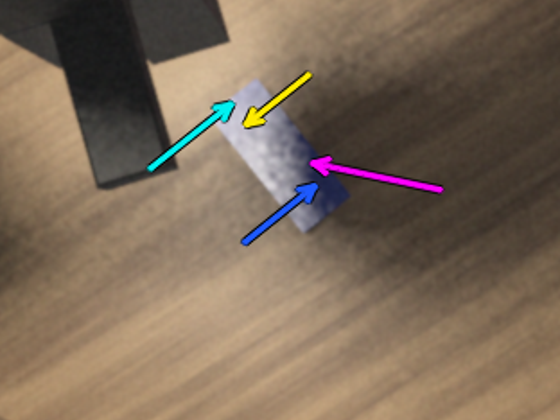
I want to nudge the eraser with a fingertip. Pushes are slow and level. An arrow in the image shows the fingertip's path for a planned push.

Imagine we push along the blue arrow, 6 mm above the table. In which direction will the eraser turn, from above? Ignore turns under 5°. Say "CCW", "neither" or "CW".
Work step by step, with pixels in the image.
The push goes from [244, 242] to [314, 186].
In the image, it goes mostly right.
The center of mass is at [281, 156].
The push's line passes below the center of mass.
Pushing right, below the center of mass, turns it counterclockwise.
Answer: CCW
